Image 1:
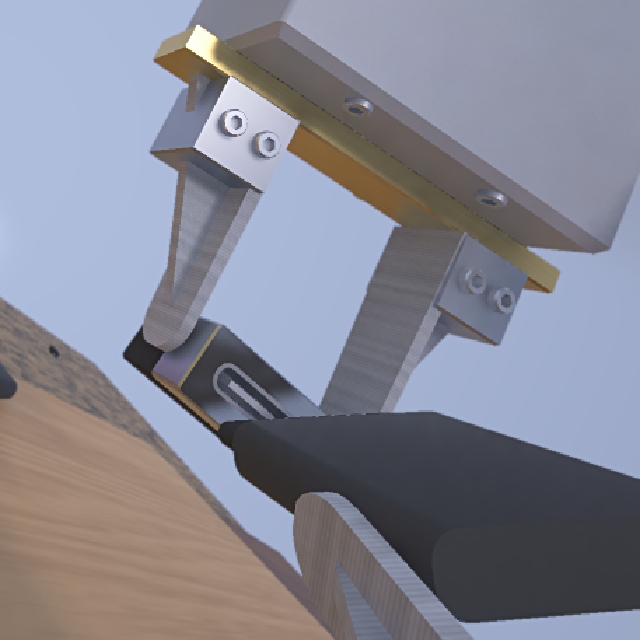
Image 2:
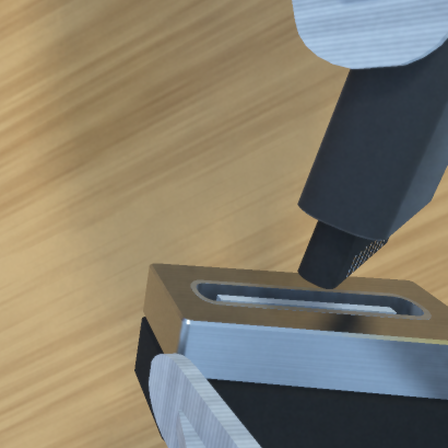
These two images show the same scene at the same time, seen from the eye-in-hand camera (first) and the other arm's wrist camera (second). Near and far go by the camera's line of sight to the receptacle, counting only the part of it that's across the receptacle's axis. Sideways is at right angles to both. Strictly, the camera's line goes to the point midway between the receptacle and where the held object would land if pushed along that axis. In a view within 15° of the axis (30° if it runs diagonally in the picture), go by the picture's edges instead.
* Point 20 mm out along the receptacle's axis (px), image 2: (333, 180)

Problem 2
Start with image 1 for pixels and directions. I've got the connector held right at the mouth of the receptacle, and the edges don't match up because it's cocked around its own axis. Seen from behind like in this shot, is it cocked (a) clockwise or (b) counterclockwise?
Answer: b

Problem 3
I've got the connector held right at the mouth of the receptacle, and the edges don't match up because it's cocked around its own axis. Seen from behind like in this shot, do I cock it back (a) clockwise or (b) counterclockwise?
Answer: a
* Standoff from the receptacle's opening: 8.6 mm
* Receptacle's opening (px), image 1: (282, 426)
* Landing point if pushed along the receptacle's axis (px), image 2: (333, 306)
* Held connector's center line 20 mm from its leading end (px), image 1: (399, 472)

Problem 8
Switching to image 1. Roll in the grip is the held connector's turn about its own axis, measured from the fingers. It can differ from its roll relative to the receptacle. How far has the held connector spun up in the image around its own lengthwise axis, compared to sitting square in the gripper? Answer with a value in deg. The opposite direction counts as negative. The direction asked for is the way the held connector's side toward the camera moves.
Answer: -1

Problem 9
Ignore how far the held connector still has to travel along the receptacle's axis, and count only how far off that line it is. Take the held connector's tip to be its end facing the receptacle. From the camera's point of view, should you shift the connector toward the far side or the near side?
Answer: The far side

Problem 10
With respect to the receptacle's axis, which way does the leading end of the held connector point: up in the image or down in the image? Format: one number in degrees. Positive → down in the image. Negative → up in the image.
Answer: +1
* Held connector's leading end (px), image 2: (346, 256)
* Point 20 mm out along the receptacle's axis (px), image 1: (374, 477)

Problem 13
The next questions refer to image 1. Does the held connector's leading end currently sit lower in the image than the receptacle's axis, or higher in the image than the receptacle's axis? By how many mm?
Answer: Higher, 1.9 mm
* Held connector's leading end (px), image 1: (308, 428)

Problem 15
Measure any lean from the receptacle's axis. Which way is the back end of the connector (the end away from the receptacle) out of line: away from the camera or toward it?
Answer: Toward it
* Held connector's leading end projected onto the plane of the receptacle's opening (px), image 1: (273, 410)
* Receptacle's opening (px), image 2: (305, 299)
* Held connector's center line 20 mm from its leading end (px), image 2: (400, 130)
